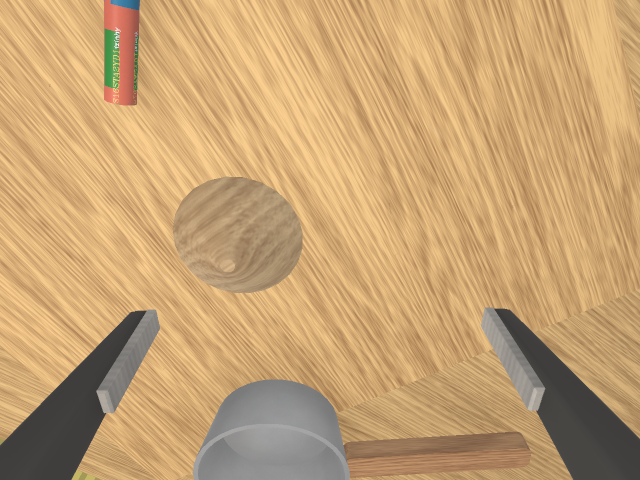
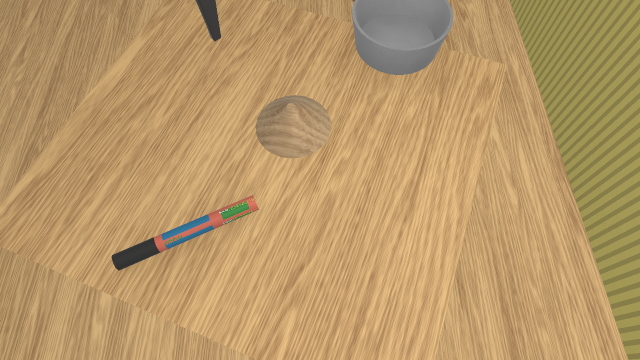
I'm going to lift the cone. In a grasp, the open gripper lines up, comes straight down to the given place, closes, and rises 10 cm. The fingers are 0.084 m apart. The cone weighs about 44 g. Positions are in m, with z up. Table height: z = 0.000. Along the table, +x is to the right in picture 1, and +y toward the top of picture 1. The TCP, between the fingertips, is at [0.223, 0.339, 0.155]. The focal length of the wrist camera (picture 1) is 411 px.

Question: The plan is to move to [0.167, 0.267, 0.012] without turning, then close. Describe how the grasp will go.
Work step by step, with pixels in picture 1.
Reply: Open fingertips: [168, 273] and [297, 272]
Their height above the table: 0.012 m
Way in: clear.
The fingers overlap it by 0.013 m from their tips.
They meet a corner or a slope.
That's too steep for friction to hold.
Answer: It slips out of the fingers as they lift.

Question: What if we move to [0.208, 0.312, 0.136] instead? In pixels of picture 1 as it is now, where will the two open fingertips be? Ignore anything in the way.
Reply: [146, 351] and [401, 349]

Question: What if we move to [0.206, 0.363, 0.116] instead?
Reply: [135, 182] and [399, 180]
